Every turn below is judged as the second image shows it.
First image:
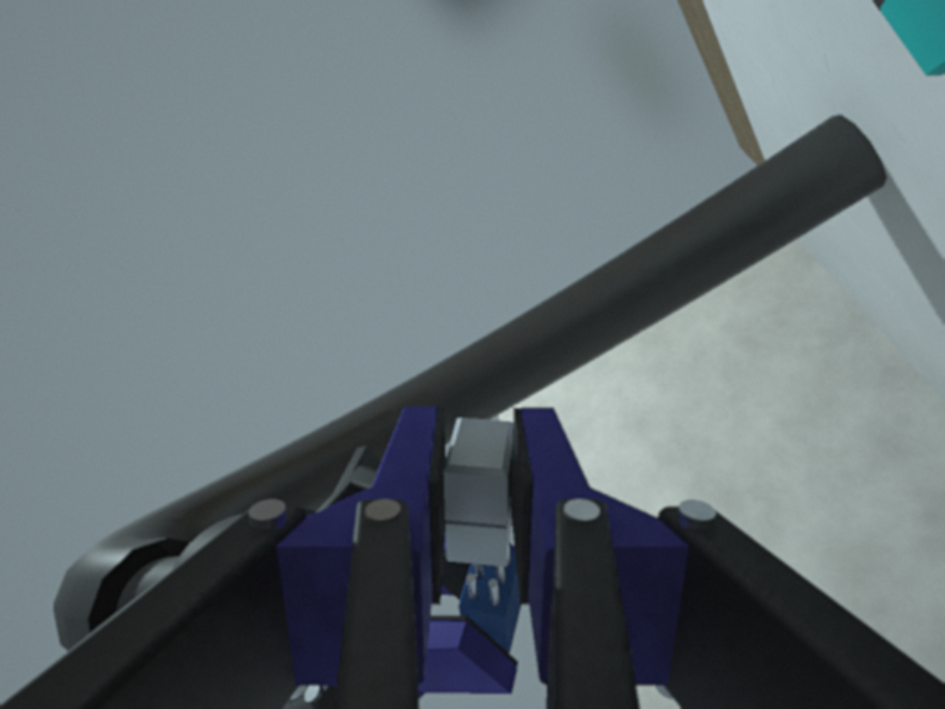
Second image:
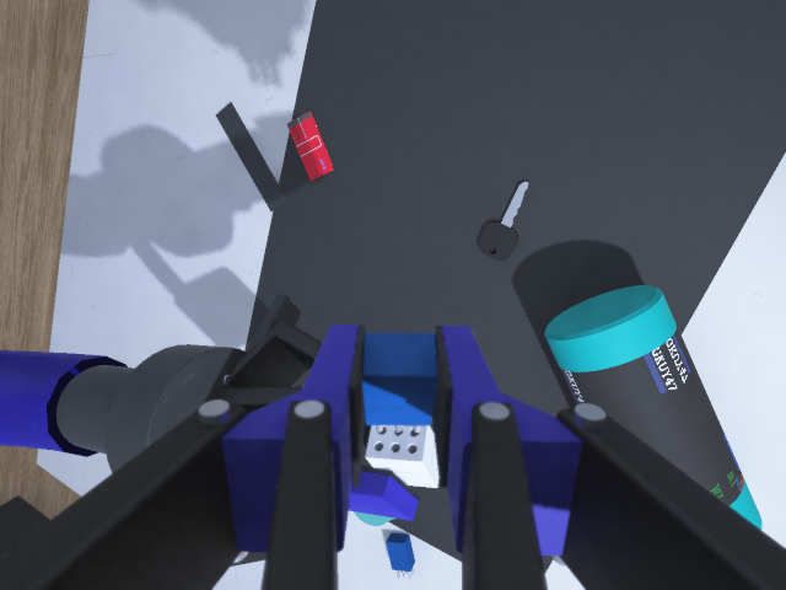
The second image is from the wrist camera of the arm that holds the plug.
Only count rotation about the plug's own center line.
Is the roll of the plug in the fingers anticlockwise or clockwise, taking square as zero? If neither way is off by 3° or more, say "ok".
ok
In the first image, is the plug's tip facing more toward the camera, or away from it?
Toward
